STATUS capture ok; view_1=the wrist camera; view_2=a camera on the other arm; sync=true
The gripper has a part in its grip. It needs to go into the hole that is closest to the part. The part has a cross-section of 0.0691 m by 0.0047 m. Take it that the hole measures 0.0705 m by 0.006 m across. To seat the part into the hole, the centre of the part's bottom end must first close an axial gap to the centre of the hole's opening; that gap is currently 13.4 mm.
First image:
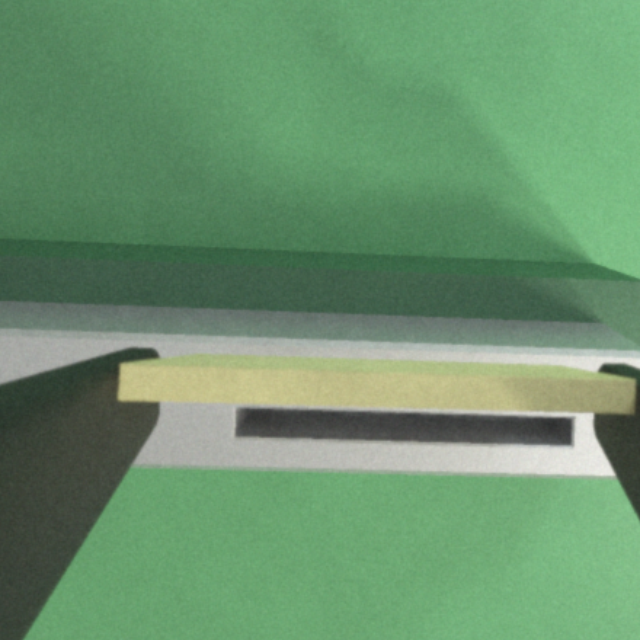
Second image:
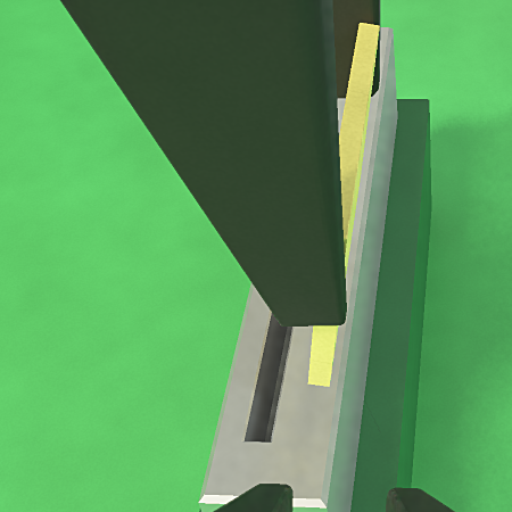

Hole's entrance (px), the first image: (406, 427)
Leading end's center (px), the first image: (381, 371)
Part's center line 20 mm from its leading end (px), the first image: (382, 378)
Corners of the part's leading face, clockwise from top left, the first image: (198, 353), (560, 365), (559, 389), (196, 378)
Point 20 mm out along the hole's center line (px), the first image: (407, 459)
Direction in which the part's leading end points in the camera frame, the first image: [-0.08, 0.13, 0.99]
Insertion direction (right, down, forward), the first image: [-0.06, -0.04, 1.00]
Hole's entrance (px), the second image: (280, 322)
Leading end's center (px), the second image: (336, 270)
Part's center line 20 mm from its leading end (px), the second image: (343, 210)
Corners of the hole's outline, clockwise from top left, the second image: (289, 225), (311, 226), (270, 440), (243, 439)
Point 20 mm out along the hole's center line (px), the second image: (269, 266)
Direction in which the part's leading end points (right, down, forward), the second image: [-0.14, 0.63, 0.76]
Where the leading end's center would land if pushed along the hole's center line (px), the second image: (341, 307)
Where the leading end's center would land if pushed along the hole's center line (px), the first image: (382, 357)
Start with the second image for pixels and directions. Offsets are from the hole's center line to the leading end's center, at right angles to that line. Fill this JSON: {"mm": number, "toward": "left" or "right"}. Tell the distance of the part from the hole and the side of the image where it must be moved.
{"mm": 16, "toward": "left"}
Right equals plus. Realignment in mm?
-16 mm
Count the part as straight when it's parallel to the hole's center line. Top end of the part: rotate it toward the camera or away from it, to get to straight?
Away
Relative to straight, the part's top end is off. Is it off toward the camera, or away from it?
toward
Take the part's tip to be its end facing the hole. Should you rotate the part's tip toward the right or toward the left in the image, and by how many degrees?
Toward the right, 9°
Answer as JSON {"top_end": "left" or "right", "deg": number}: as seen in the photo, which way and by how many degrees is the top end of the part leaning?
{"top_end": "right", "deg": 9}
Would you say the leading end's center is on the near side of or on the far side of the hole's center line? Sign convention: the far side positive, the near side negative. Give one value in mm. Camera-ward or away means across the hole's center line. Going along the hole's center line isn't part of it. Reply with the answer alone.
2
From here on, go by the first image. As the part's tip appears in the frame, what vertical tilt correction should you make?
Tip tilted up
